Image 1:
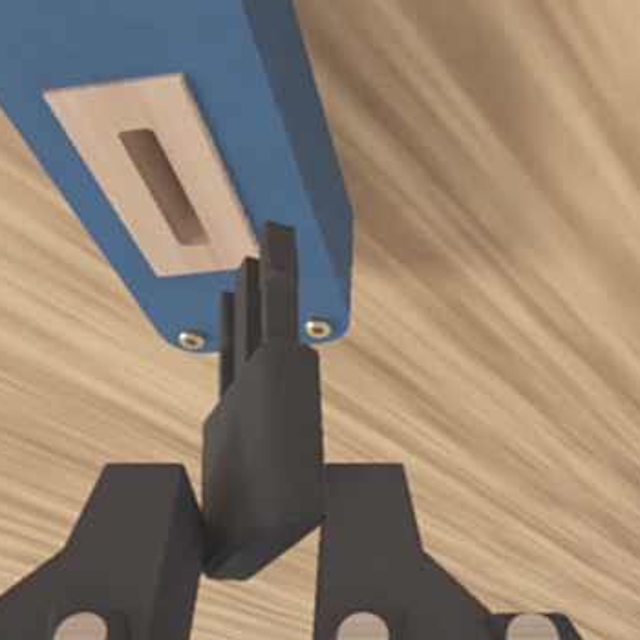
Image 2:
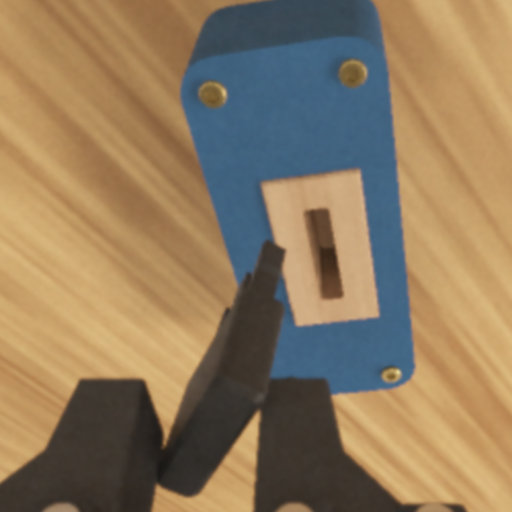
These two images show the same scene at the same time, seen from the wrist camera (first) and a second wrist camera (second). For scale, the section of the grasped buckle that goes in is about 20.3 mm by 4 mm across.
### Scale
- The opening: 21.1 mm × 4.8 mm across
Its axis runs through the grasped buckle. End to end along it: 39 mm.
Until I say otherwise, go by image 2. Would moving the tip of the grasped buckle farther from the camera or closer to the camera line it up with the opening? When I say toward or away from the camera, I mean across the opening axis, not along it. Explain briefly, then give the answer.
Image 2: tip at (253, 283), opening at (324, 256)
Image 1: tip at (255, 264), opening at (167, 192)
Let g be the gap along the axis, d the offset away from image 2's camera, and s the offset to the right in image 2
s ≈ -12.5 mm
In image 2 it looks 4.6 mm out along the axis: 0.59 g + 0.8 d + 0.07 s = 4.6
In image 1 it looks 6.1 mm out along the axis: 0.73 g - 0.66 d + 0.19 s = 6.1
Solving: g = 10.7 mm, d = -1.0 mm
Final answer: Farther
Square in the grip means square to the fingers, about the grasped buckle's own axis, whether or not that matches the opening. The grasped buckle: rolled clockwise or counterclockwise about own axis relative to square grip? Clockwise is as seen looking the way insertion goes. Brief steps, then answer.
Across its tip, its midline runs from (243, 277) to (263, 288)
Square in the fingers, that would run from (242, 282) to (265, 283)
So it's rolled about 29° clockwise
Final answer: Clockwise
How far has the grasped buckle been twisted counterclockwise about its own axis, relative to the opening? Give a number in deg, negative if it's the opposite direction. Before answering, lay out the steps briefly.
Across its tip, its midline runs from (243, 277) to (263, 288)
Matched to the opening, that would run from (242, 283) to (264, 282)
So it's rolled about 37° clockwise
Final answer: -37
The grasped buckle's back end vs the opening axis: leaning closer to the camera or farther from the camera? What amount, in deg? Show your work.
If it were straight, the grasped buckle would be seen about 39° from end-on
It's seen about 35° from end-on
Its back end leans 39 - 35 = 4° closer to the camera, so its tip points farther from the camera
Final answer: Closer, 4°
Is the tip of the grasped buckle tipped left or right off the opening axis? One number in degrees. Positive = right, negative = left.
5
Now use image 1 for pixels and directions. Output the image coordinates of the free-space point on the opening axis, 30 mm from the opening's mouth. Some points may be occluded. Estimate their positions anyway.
(131, 381)
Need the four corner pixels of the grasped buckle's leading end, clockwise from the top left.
(265, 219), (296, 227), (246, 304), (218, 298)
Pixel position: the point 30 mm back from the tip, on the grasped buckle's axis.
(257, 480)
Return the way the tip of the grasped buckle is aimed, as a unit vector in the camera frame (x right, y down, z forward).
[-0.08, -0.91, 0.41]
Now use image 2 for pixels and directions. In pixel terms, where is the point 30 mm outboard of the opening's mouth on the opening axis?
(324, 371)
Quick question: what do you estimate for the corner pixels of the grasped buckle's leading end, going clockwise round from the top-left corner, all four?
(265, 238), (287, 249), (242, 323), (222, 313)
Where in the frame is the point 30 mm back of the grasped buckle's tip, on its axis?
(217, 401)
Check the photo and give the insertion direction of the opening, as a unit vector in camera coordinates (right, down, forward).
[0.00, -0.69, 0.72]
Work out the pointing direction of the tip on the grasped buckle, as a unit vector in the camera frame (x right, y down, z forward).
[0.08, -0.63, 0.78]
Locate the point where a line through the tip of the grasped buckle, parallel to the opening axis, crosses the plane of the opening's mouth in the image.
(257, 247)
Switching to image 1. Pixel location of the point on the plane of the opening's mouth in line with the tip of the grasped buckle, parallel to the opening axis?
(262, 204)
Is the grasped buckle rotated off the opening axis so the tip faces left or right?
Left
